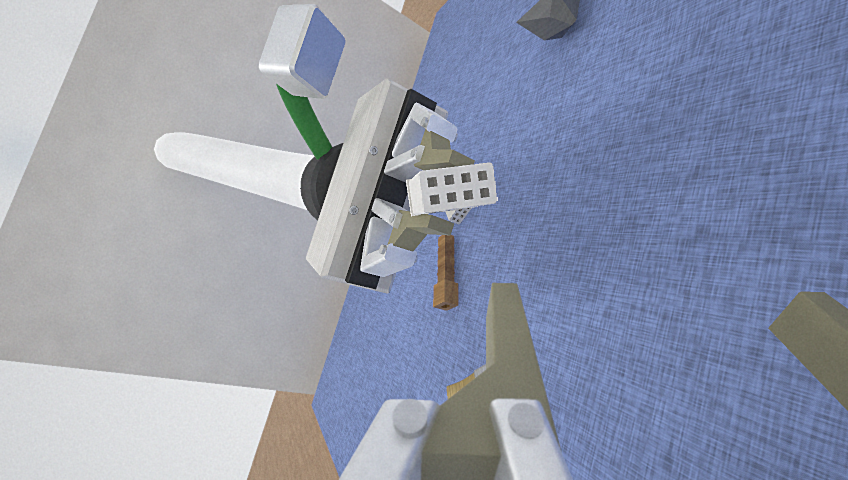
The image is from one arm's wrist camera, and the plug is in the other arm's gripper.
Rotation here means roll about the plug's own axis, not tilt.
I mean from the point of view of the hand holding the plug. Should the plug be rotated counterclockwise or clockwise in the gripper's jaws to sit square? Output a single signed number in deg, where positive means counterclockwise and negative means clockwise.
27
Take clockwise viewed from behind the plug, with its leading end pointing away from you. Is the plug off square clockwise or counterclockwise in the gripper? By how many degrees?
clockwise, 27°
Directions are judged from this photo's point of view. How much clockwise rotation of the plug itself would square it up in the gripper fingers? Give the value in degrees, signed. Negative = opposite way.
27
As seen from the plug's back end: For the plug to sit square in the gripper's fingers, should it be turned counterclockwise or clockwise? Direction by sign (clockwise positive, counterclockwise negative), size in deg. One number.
-27
